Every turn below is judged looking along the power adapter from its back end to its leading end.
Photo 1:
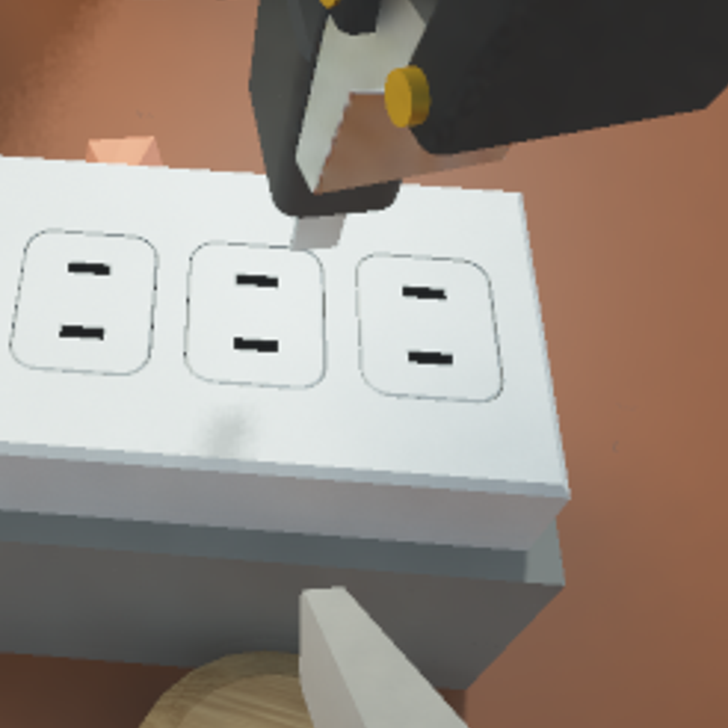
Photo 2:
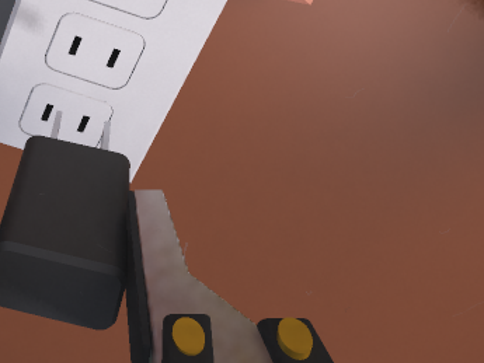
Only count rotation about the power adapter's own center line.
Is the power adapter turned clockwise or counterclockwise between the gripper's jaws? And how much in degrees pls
10° clockwise
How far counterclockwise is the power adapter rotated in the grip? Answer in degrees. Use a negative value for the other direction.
-10
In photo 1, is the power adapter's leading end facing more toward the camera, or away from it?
away
